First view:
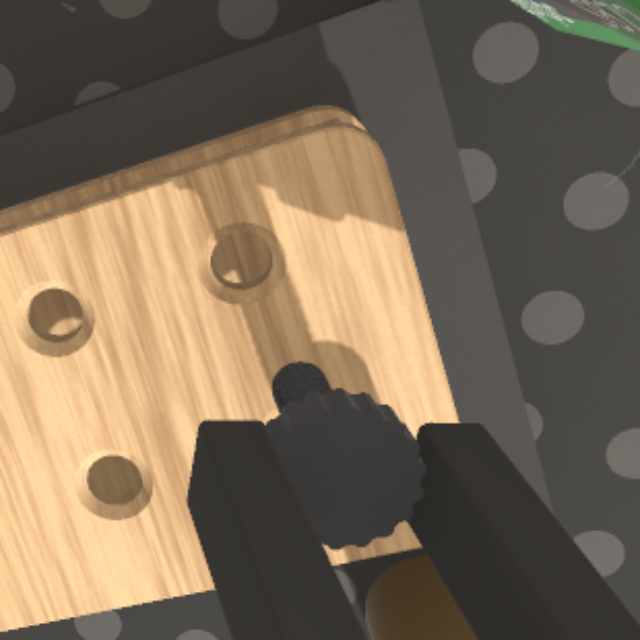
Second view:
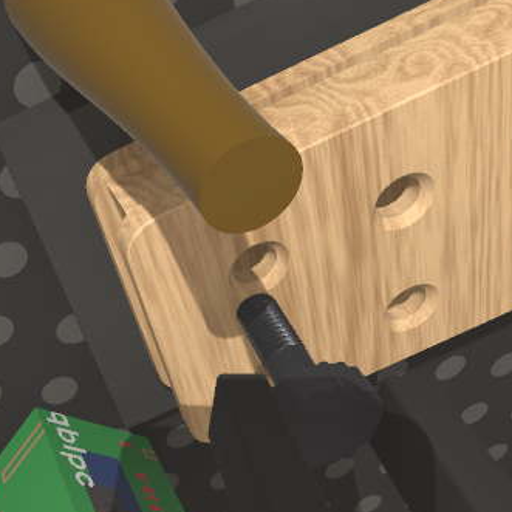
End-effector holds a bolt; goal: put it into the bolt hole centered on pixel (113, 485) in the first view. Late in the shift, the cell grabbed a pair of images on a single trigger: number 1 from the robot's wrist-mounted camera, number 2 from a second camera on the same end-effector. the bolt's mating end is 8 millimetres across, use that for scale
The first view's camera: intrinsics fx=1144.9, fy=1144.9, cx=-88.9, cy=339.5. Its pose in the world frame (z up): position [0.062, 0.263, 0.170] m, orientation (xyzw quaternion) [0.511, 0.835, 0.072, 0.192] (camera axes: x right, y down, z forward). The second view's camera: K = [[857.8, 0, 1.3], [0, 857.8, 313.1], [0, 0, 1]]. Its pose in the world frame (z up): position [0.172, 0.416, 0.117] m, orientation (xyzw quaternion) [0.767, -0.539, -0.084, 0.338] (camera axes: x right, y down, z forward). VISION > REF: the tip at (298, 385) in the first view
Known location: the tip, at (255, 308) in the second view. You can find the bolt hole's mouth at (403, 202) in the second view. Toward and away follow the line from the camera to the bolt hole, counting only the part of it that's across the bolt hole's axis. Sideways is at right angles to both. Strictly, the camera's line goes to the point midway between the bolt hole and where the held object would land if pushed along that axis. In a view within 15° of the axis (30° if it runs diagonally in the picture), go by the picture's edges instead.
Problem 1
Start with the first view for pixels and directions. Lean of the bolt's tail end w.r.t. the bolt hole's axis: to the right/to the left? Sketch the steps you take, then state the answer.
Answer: Tip at (298, 385)
30 mm back along its center line: (339, 473)
If it were straight, that would be at (313, 471)
The difference has a component of 25.8 px to the right
At about 8.65 px/mm, that's 25.8 / 8.65 = 3.0 mm
Its tail end leans asin(3.0 / 30) = 6° that way, so its tip points to the left
Final answer: right
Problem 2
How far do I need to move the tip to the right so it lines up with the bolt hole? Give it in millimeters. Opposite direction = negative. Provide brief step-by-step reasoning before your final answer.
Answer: Tip at (298, 385), bolt hole at (113, 485)
Gap along the axis ≈ 0.5 mm
Pushed straight in, it lands at (298, 384)
Its miss has a component of 180.9 px to the right
Scale that way ≈ 6.77 px/mm
Offset = 180.9 / 6.77 = 26.7 mm
Final answer: -26.7
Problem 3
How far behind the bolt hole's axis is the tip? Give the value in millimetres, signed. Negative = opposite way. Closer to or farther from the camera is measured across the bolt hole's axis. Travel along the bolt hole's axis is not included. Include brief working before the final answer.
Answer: The first view: tip at (298, 385), bolt hole at (113, 485)
The second view: tip at (255, 308), bolt hole at (403, 202)
Let g be the gap along the axis, d the offset away from the first view's camera, and s the offset to the right in the first view
s ≈ 26.7 mm
In the first view it looks -19.9 mm out along the axis: 0.44 g + 0.89 d - 0.15 s = -19.9
In the second view it looks -4.8 mm out along the axis: 0.76 g - 0.43 d - 0.49 s = -4.8
Solving: g = 0.6 mm, d = -18.2 mm
Final answer: -18.2
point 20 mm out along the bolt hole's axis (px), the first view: (101, 546)
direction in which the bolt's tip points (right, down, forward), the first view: [0.15, -0.32, 0.94]
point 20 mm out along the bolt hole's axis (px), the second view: (475, 264)
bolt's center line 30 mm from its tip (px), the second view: (322, 421)
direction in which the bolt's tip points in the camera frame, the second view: [-0.14, -0.62, 0.77]
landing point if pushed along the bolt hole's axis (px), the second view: (254, 307)
